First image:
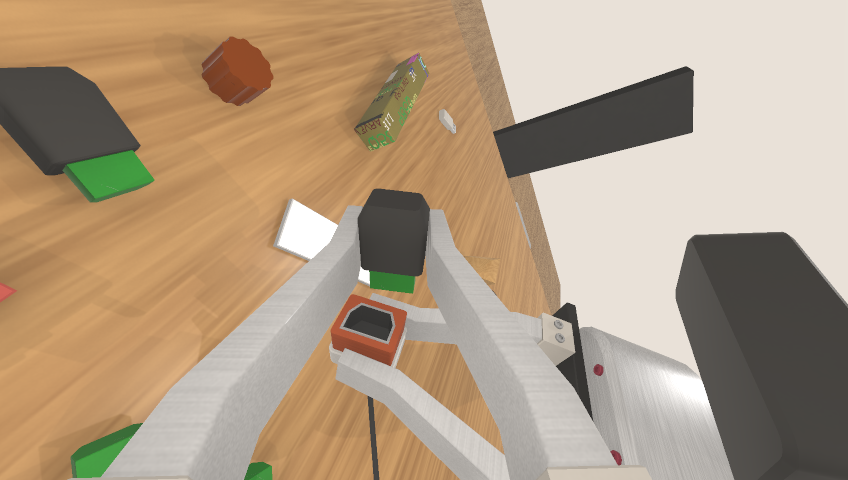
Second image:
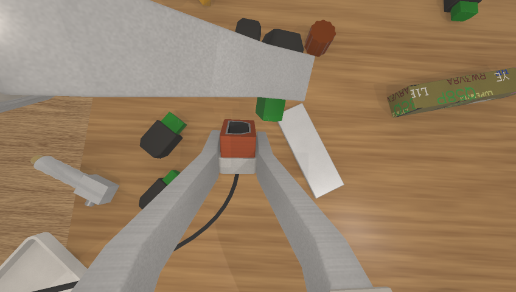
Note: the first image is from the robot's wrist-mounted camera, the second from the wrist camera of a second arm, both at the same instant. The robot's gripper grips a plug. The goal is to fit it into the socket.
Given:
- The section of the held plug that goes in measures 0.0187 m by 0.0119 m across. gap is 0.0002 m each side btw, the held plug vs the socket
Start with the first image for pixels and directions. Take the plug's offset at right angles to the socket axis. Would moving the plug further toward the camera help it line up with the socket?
Yes
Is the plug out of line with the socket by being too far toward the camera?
No
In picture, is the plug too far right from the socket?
Yes
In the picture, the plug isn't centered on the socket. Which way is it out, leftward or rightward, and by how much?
Rightward, 8.5 mm
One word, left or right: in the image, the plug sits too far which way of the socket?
right
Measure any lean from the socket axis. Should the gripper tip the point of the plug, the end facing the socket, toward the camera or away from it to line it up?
Away from it
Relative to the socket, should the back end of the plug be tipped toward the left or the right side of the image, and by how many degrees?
Toward the right side, 4.2 degrees
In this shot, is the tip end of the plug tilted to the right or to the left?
It's tilted to the right.
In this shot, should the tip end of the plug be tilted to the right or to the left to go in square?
It should be tilted to the left.
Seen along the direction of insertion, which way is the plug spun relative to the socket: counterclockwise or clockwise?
It's spun counterclockwise.
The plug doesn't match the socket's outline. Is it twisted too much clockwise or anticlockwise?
anticlockwise
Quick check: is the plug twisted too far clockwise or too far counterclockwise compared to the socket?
counterclockwise
